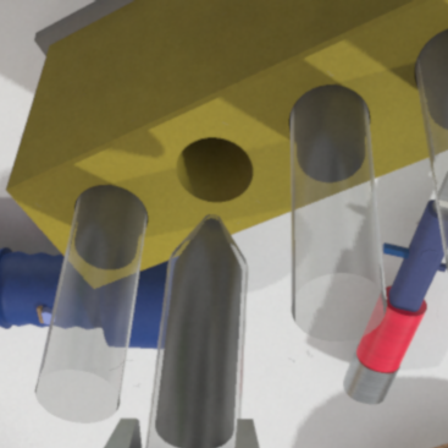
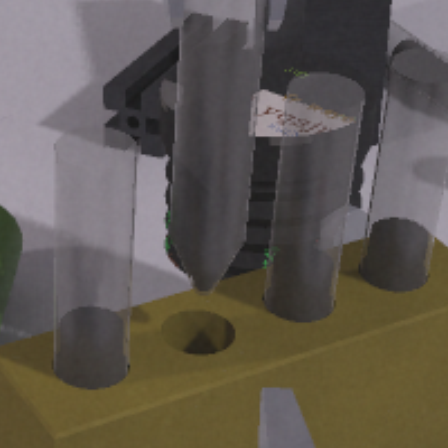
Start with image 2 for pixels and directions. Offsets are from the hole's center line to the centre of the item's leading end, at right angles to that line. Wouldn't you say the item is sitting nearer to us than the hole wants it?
Yes
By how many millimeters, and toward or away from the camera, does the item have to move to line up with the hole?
2.4 mm away from the camera.
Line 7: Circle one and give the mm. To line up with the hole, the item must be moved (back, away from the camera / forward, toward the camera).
Back, away from the camera, 2.4 mm
